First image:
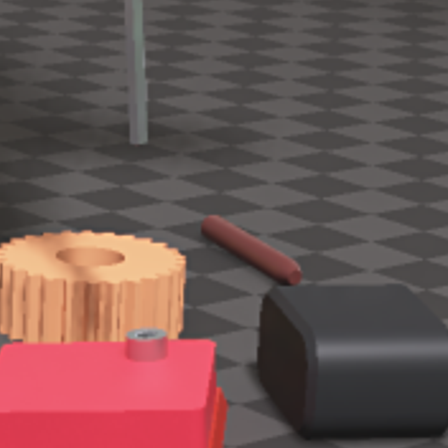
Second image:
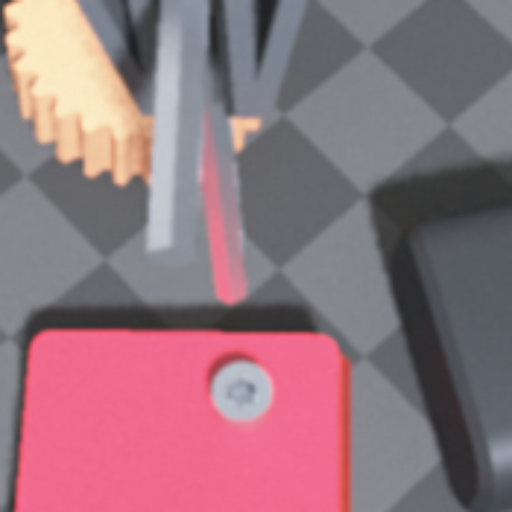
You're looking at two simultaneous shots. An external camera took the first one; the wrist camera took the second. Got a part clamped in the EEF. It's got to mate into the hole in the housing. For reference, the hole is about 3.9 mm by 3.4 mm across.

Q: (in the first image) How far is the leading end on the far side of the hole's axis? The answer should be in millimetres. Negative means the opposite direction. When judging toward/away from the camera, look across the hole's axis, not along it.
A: -0.1
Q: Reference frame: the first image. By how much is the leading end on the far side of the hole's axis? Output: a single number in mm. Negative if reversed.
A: -0.1
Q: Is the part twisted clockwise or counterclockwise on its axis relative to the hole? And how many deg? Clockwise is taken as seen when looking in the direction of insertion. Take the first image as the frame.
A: 0°
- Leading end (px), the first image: x=139, y=143
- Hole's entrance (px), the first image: x=146, y=333
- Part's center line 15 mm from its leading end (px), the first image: x=136, y=63
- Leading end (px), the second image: x=232, y=289
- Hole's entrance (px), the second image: x=242, y=391
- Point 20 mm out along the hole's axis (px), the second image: x=236, y=340
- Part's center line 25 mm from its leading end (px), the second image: x=222, y=199
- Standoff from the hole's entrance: 37.3 mm
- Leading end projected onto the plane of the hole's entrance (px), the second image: x=242, y=391
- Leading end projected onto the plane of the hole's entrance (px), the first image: x=146, y=334
